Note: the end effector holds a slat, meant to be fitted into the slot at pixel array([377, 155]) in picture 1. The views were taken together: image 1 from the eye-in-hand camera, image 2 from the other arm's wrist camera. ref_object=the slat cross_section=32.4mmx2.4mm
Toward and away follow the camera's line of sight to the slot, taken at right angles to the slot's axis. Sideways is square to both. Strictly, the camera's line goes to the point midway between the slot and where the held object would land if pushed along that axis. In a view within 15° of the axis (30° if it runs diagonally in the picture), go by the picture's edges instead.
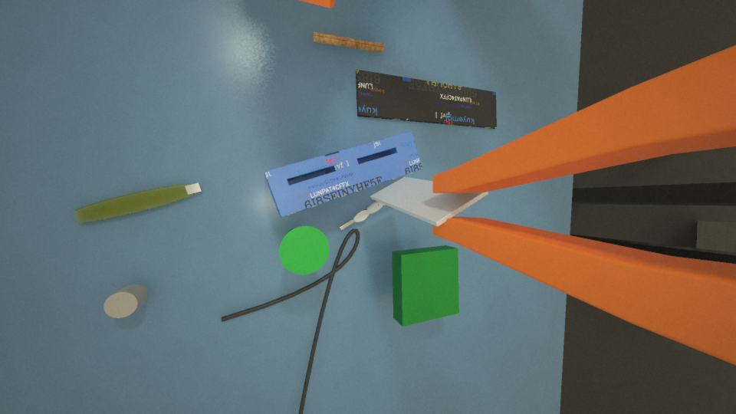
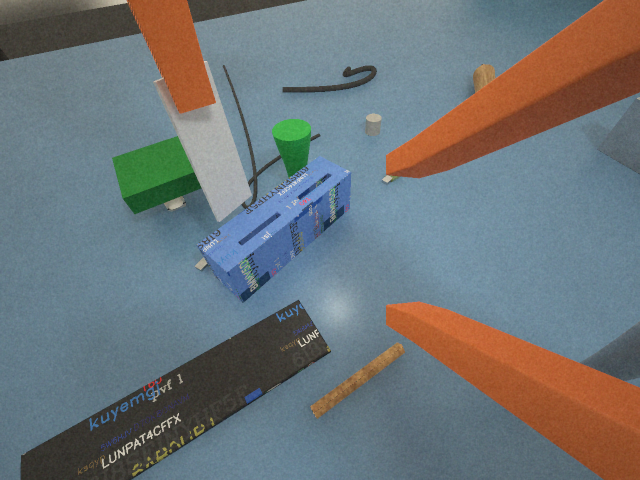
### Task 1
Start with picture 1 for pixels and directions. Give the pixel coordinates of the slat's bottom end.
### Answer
(388, 187)

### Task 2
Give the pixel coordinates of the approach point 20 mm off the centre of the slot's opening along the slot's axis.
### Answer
(389, 151)

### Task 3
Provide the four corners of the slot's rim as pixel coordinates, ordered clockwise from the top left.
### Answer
(357, 158), (395, 147), (397, 152), (358, 164)

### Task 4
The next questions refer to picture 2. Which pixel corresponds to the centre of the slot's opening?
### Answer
(260, 227)

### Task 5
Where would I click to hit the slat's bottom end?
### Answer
(235, 207)

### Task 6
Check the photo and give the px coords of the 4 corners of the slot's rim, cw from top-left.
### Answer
(237, 241), (276, 211), (281, 214), (241, 245)

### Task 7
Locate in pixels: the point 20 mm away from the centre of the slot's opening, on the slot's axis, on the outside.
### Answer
(253, 206)

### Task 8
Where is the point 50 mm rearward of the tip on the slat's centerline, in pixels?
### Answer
(208, 139)

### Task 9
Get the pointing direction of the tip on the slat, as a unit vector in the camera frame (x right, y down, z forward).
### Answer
[0.12, 0.72, 0.68]

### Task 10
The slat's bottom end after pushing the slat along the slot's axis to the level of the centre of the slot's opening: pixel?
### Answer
(235, 209)

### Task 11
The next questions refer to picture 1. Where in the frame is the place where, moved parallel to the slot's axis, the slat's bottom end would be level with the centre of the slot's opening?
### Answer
(387, 187)

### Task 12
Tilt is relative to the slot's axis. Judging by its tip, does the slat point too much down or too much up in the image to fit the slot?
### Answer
up

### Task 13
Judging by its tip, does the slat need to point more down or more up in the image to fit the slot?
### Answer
down

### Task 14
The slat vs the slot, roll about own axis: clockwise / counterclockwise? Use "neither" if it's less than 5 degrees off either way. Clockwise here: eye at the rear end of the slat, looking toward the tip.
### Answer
counterclockwise

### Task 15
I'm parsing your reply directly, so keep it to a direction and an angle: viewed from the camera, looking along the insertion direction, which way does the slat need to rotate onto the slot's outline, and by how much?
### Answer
clockwise 10.3°

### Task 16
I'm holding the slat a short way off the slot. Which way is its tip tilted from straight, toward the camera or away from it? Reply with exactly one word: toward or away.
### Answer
away

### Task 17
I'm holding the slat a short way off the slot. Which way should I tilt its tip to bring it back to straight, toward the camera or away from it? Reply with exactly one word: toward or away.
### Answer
toward

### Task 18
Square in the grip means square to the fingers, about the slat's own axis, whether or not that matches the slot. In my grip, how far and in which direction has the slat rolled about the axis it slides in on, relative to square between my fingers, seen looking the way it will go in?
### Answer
29.4° counterclockwise

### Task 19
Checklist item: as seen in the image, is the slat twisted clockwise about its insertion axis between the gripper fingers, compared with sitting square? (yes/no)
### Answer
No

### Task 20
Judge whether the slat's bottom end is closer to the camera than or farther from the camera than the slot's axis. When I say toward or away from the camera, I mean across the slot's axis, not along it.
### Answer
farther

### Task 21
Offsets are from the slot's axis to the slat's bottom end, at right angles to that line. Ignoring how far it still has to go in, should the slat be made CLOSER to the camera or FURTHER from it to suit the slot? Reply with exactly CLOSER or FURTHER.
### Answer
CLOSER

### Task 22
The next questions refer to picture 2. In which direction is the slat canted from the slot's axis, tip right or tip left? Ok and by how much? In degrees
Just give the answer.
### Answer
right, 1.0 degrees

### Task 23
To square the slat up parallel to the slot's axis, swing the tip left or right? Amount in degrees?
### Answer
left, 1.0 degrees
